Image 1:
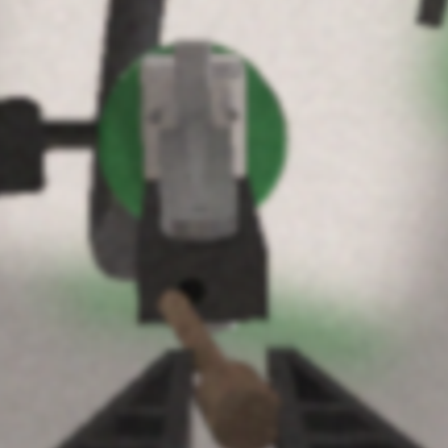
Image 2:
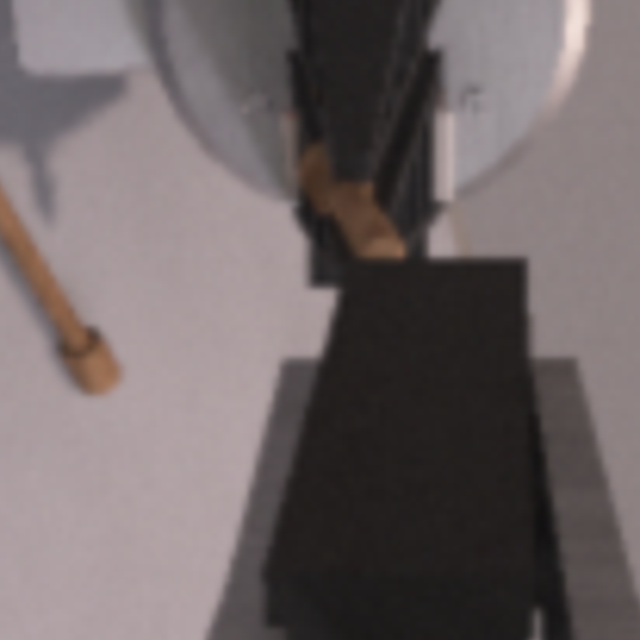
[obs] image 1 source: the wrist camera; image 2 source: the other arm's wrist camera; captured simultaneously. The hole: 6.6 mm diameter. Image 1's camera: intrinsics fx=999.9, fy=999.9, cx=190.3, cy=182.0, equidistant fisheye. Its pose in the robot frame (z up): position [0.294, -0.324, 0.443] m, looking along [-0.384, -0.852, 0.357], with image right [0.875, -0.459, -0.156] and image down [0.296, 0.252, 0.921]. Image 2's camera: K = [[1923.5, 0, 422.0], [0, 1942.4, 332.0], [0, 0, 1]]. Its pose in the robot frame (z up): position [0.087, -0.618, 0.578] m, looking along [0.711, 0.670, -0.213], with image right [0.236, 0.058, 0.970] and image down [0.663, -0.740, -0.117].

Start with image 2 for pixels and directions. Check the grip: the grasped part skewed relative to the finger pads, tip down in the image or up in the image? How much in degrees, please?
up, 10°
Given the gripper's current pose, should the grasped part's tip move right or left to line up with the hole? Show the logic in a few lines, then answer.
Tip at [381, 254], hole at [446, 376]
Gap along the axis ≈ 26.4 mm
Pushed straight in, it lands at [363, 339]
Its miss has a component of 88.1 px left
Scale that way ≈ 10.6 px/mm
Offset = 88.1 / 10.6 = 8.3 mm
Final answer: right
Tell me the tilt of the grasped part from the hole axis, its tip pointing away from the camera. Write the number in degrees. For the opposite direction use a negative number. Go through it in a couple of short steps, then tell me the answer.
Tip at [381, 254]
50 mm back along its center line: [343, 191]
If it were straight, that would be at [407, 137]
The difference has a component of 60.6 px away from the camera
At about 7.4 px/mm, that's 60.6 / 7.4 = 8.2 mm
Its rear end leans asin(8.2 / 50) = 9° that way, so its tip points toward the camera
Final answer: -9
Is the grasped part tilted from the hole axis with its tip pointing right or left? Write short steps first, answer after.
Tip at [381, 254]
50 mm back along its center line: [343, 191]
If it were straight, that would be at [407, 137]
The difference has a component of 54.9 px left
At about 7.59 px/mm, that's 54.9 / 7.59 = 7.2 mm
Its rear end leans asin(7.2 / 50) = 8° that way, so its tip points right
Final answer: right
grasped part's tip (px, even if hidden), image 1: [172, 303]
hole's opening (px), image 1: [191, 291]
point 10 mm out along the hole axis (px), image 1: [191, 309]
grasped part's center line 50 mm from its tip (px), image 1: [217, 375]
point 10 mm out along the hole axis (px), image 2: [450, 339]
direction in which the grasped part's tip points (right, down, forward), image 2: [0.12, 0.20, -0.97]
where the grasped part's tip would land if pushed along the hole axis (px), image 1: [173, 257]
